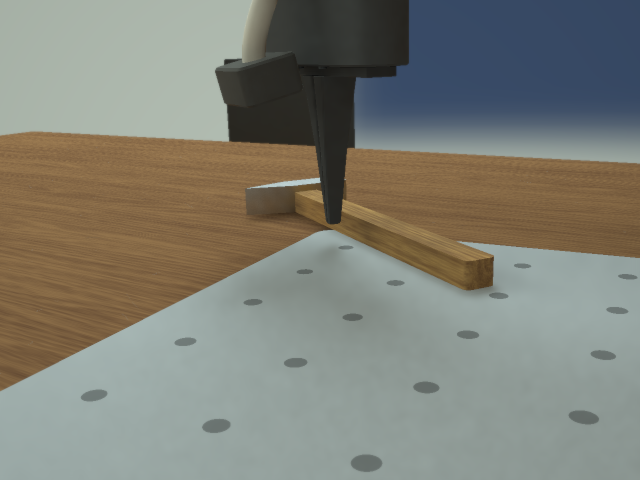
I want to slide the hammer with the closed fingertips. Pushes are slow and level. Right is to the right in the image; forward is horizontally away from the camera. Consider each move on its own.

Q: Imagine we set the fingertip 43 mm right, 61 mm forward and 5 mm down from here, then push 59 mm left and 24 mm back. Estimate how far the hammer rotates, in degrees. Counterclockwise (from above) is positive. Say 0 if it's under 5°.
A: -28

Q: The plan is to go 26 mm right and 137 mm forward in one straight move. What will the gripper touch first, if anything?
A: The hammer

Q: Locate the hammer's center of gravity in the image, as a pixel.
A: (312, 199)

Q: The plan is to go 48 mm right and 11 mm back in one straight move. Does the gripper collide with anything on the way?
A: Yes.

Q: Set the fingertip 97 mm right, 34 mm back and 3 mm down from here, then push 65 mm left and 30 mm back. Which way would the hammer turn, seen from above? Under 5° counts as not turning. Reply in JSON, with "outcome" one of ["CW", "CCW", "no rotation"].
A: {"outcome": "CW"}

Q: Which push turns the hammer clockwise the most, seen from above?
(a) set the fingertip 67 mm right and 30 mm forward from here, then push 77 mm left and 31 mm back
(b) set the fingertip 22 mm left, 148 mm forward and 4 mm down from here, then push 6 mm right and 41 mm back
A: (a)
